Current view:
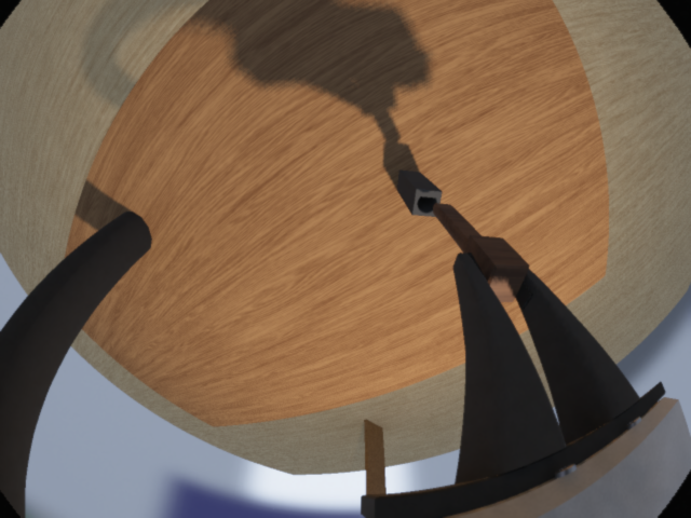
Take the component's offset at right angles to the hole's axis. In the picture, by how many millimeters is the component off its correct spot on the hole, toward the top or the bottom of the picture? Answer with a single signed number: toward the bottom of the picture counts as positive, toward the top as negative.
-5.0 mm

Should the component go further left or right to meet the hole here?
left

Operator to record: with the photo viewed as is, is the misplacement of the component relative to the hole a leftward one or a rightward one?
Rightward

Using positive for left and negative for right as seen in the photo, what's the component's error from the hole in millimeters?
-2.4 mm
